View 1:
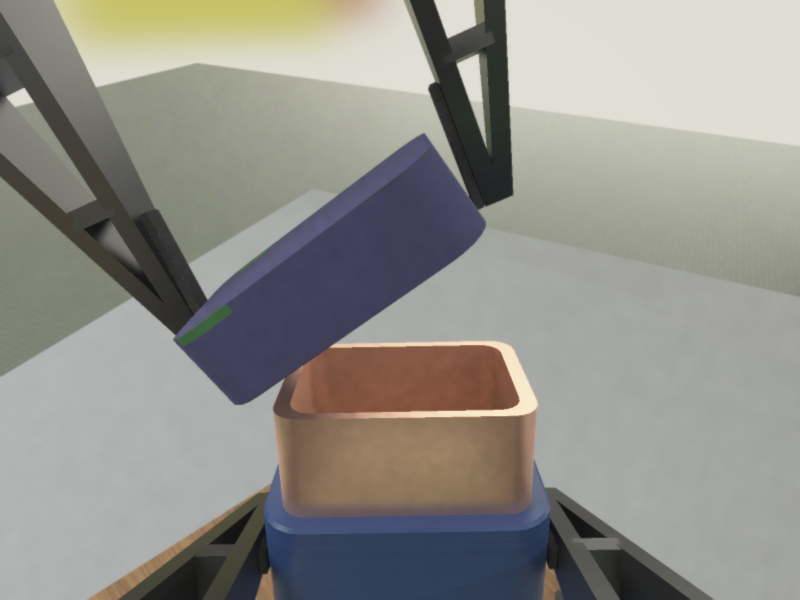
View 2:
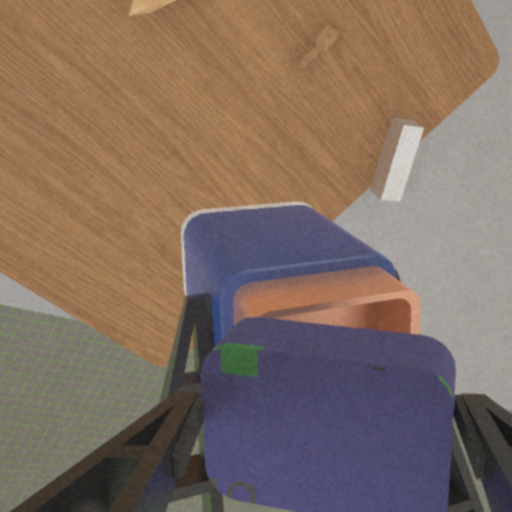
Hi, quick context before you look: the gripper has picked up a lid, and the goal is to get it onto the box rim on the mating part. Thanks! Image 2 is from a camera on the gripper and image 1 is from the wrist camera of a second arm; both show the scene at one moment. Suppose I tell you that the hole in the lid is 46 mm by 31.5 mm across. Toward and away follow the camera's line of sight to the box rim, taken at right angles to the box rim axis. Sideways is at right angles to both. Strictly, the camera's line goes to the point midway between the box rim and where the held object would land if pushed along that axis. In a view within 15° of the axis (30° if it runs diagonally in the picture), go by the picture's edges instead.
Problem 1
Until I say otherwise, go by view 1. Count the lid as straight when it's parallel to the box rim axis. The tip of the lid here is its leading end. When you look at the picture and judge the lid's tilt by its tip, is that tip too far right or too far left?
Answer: The tip is too far right.
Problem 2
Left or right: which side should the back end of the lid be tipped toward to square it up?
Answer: Right
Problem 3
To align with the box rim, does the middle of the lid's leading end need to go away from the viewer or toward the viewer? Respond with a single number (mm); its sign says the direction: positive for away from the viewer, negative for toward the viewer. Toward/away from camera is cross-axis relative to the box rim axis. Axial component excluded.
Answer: 0
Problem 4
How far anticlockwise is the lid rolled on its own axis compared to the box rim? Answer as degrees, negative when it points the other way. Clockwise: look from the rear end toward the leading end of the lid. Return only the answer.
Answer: 0.2
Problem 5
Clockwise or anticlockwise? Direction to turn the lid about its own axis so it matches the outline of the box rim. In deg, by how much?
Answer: Clockwise, 0.2 deg
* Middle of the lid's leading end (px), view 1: (358, 292)
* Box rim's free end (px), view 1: (404, 375)
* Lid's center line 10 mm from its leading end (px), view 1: (322, 248)
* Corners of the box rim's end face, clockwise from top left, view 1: (298, 344), (509, 340), (543, 415), (267, 420)
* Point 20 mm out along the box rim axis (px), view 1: (402, 272)
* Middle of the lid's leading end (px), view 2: (337, 399)
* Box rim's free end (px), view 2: (340, 356)
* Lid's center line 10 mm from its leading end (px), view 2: (326, 426)
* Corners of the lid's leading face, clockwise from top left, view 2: (227, 312), (458, 338), (448, 488), (232, 452)
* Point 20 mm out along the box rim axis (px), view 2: (375, 398)
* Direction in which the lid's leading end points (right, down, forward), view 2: [0.23, -0.23, 0.95]
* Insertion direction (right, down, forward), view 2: [-0.38, -0.21, 0.90]
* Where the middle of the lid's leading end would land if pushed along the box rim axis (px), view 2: (311, 364)
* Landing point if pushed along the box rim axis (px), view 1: (362, 377)
